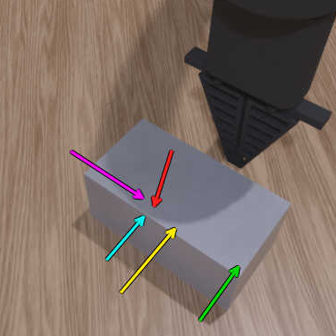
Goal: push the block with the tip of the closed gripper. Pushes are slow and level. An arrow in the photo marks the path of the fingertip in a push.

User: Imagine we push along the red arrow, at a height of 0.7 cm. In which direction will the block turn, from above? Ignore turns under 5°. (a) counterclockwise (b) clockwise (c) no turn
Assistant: a
